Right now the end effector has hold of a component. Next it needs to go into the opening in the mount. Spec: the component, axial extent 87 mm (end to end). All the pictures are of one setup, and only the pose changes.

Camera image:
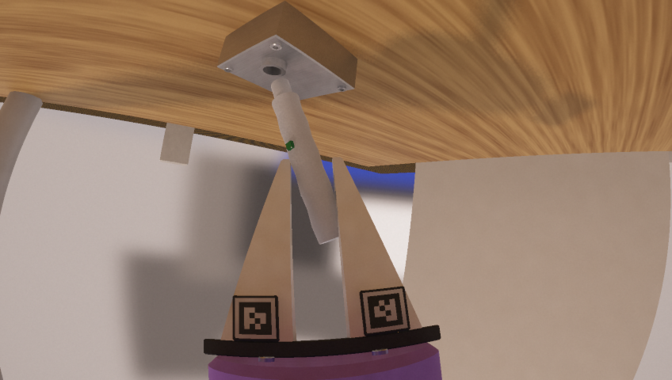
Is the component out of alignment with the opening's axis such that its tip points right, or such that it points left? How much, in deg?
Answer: left, 22°
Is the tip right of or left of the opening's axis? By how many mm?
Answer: right, 5 mm
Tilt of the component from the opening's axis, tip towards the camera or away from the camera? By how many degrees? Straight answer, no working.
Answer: away, 17°
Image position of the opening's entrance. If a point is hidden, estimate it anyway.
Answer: (272, 70)

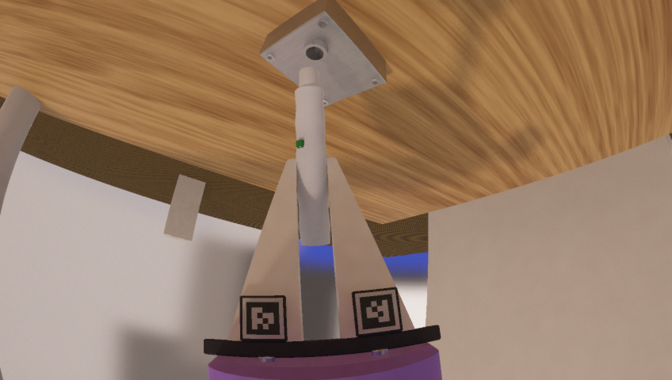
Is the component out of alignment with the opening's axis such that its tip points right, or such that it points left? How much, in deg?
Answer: left, 12°
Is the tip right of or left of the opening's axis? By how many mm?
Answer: left, 1 mm
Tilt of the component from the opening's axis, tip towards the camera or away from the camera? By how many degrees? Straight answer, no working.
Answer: towards, 17°
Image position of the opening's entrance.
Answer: (314, 53)

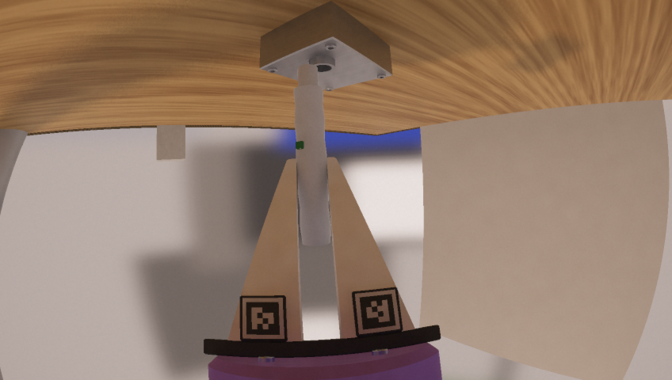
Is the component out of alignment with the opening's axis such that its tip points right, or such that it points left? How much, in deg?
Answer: left, 1°
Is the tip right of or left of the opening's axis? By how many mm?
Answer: left, 8 mm
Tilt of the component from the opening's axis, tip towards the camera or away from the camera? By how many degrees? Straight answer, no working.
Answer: away, 1°
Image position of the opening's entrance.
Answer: (322, 68)

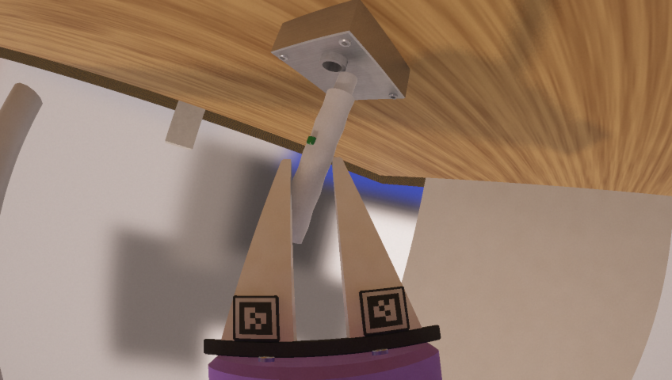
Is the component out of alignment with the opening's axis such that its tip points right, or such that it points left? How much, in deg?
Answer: right, 6°
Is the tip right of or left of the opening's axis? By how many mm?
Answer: right, 10 mm
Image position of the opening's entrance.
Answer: (332, 66)

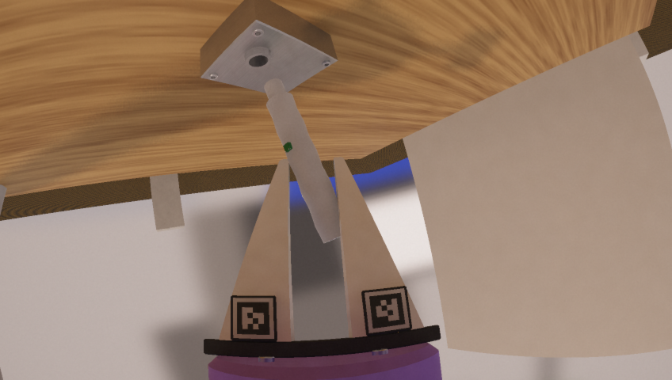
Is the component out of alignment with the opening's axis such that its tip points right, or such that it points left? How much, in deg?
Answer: left, 10°
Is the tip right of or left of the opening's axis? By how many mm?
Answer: right, 6 mm
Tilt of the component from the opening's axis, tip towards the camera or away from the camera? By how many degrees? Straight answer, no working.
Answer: away, 5°
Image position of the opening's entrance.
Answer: (258, 61)

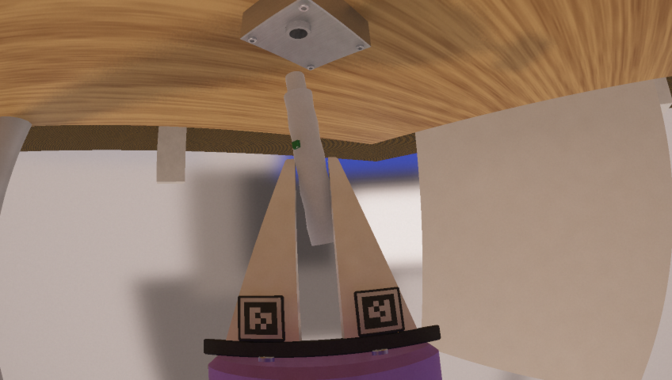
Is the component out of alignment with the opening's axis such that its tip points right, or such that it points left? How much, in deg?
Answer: left, 8°
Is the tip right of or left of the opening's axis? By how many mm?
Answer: left, 2 mm
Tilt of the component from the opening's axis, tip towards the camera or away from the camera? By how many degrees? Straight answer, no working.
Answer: away, 6°
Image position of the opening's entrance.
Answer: (298, 33)

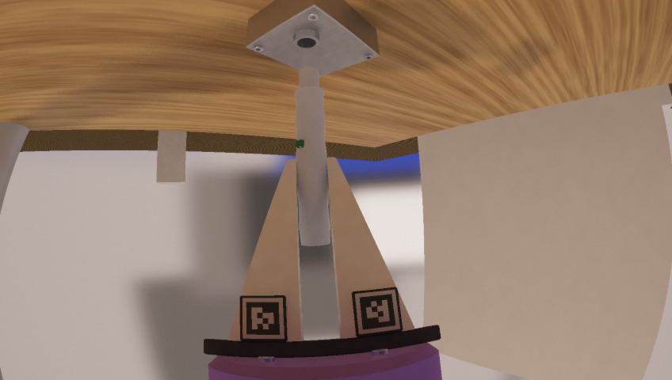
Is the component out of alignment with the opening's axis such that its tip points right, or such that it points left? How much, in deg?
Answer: 0°
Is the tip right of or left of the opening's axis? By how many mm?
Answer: right, 1 mm
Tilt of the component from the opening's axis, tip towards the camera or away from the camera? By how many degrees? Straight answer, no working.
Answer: 0°
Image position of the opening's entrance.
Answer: (306, 43)

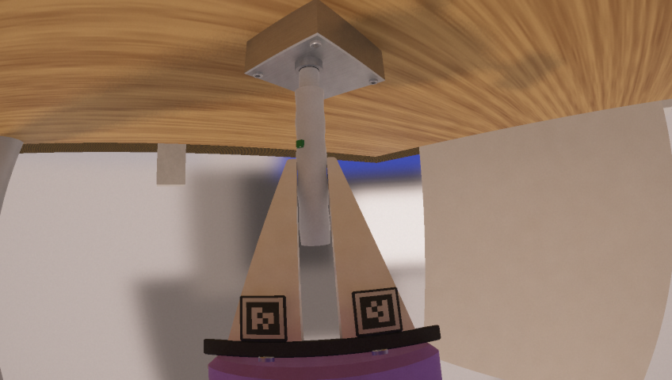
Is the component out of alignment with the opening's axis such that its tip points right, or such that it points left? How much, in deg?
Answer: 0°
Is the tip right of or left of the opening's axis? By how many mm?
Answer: 0 mm
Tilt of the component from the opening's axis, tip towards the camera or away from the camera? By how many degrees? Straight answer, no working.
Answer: 0°
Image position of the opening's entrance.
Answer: (308, 70)
